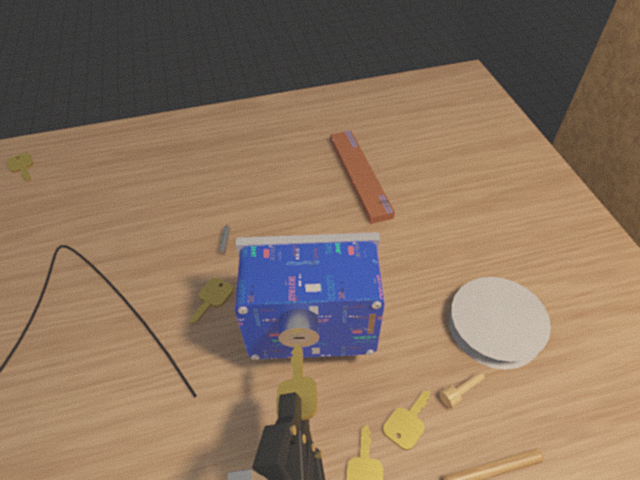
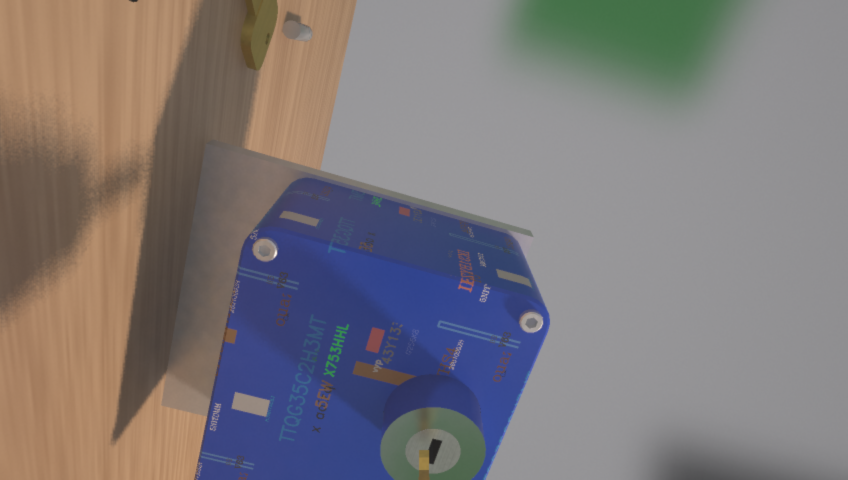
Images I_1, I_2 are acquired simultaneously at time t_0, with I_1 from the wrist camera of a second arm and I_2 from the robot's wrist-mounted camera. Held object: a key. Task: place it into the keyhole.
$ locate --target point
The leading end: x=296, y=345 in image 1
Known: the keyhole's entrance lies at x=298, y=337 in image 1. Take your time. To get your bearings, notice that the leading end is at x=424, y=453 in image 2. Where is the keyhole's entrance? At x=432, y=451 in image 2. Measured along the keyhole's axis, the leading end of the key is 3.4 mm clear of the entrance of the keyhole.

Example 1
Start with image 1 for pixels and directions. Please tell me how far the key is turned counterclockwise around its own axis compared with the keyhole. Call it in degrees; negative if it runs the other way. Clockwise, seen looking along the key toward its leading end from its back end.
16.7
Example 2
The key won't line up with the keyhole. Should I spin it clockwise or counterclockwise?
Spin it 16.7° clockwise.
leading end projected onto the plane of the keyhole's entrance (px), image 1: x=296, y=340
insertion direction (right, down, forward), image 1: [-0.03, -0.78, 0.63]
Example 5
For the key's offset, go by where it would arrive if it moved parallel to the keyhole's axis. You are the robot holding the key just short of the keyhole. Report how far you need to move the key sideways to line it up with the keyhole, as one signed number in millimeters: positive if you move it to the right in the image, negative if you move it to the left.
+1.4 mm
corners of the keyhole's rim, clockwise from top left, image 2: x=432, y=438, x=442, y=440, x=433, y=464, x=423, y=462
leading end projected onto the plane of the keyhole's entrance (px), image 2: x=424, y=443
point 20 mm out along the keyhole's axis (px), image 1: x=299, y=368
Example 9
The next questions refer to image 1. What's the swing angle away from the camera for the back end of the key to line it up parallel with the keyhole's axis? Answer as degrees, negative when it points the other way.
0.0
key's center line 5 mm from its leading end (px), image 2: x=424, y=469
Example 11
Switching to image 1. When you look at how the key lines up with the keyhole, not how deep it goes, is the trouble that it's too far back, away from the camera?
Yes
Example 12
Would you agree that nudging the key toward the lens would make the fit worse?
No
